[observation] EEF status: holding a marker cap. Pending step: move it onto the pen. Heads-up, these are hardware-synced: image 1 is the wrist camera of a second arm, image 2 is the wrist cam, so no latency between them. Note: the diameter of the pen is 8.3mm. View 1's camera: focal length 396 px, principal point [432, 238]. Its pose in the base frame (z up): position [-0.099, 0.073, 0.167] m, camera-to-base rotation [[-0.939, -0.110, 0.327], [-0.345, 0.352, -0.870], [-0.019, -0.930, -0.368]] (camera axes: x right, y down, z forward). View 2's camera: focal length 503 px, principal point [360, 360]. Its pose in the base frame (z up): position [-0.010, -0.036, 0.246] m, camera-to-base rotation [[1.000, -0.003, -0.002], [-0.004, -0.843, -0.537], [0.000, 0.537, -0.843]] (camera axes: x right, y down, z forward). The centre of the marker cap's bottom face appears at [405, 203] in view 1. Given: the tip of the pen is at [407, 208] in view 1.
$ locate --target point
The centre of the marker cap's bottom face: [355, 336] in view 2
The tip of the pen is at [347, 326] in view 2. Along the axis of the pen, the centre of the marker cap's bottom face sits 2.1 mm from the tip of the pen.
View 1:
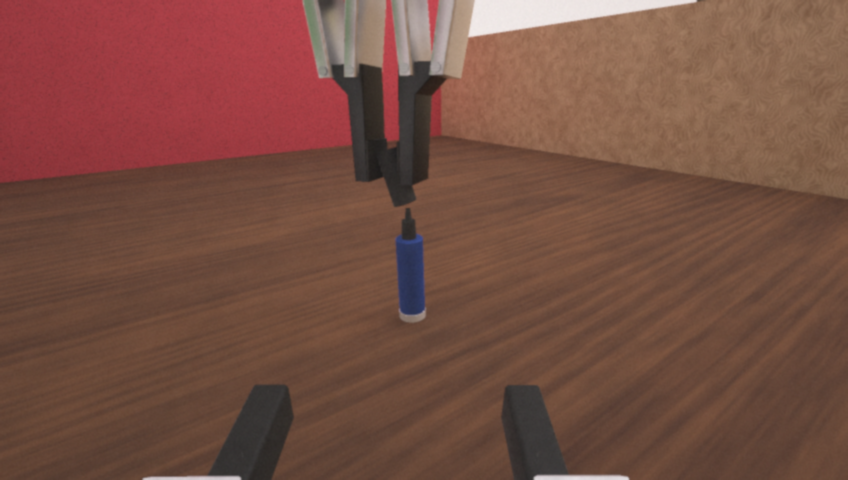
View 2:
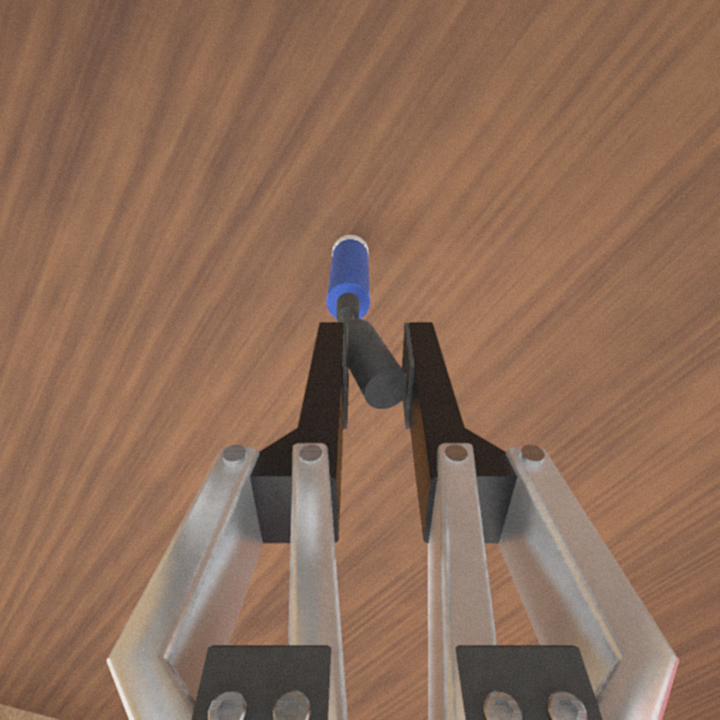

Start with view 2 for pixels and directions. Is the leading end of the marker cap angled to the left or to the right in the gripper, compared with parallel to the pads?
Left
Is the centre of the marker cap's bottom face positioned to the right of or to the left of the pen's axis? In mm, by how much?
Right, 3 mm
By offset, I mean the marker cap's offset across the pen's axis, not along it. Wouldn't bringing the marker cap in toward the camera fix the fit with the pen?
Yes
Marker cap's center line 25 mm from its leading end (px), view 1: [390, 158]
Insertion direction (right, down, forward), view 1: [0.02, 0.93, 0.37]
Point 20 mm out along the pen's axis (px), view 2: [345, 359]
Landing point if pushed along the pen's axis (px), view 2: [355, 333]
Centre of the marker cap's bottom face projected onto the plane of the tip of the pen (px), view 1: [405, 206]
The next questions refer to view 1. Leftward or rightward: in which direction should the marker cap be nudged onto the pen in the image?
Rightward
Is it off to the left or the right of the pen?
left
